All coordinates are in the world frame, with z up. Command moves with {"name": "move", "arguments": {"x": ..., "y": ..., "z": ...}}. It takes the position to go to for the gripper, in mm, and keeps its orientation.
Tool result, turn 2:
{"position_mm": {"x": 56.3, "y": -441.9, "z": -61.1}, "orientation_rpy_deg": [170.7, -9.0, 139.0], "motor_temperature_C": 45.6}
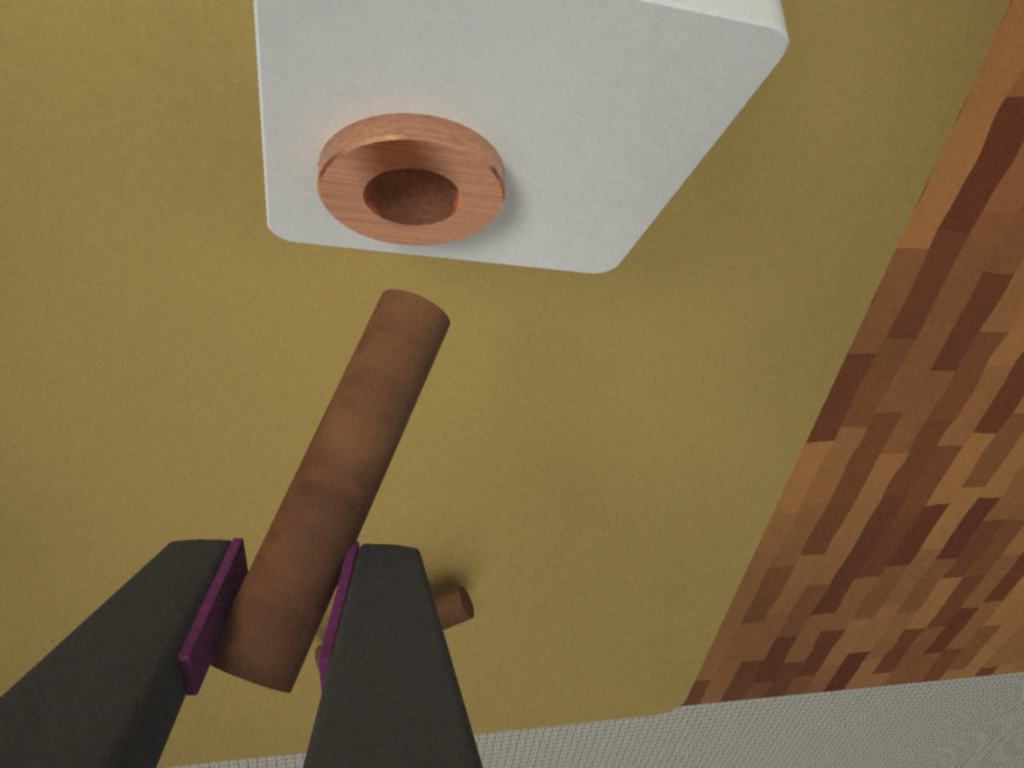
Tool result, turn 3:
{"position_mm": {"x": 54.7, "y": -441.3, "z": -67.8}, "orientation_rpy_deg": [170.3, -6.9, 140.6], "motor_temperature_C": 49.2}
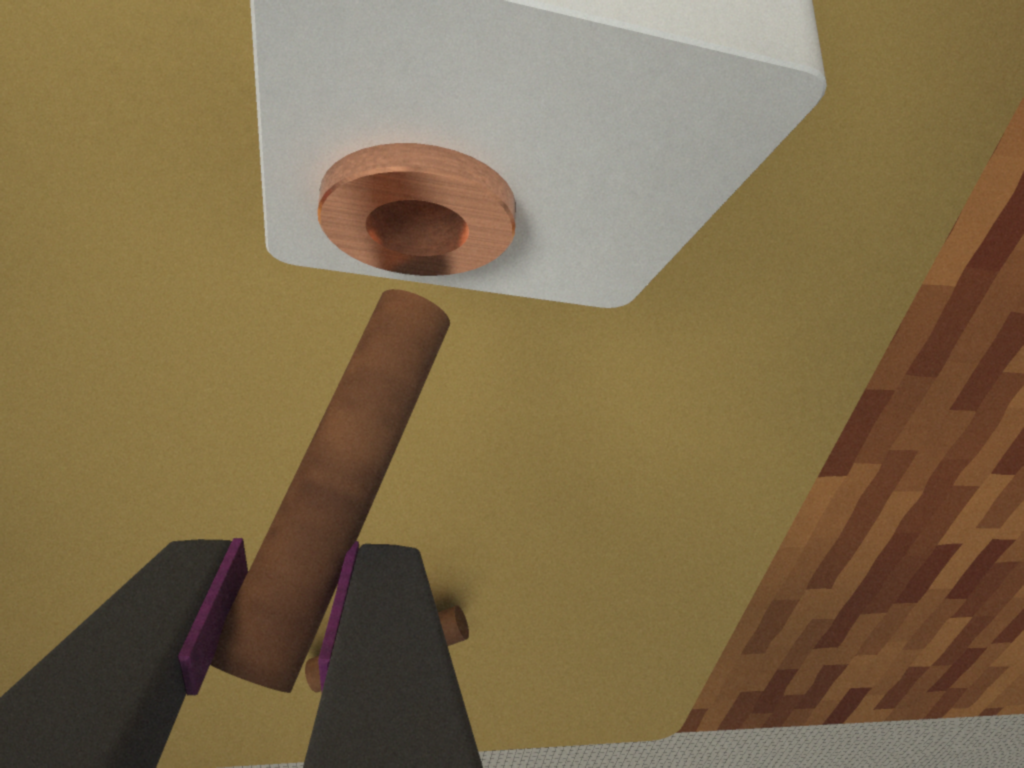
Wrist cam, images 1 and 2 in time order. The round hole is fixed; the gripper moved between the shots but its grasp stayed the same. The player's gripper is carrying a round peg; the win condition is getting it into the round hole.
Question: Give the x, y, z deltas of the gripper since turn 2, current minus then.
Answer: {"x": -1.6, "y": 0.6, "z": -6.7}
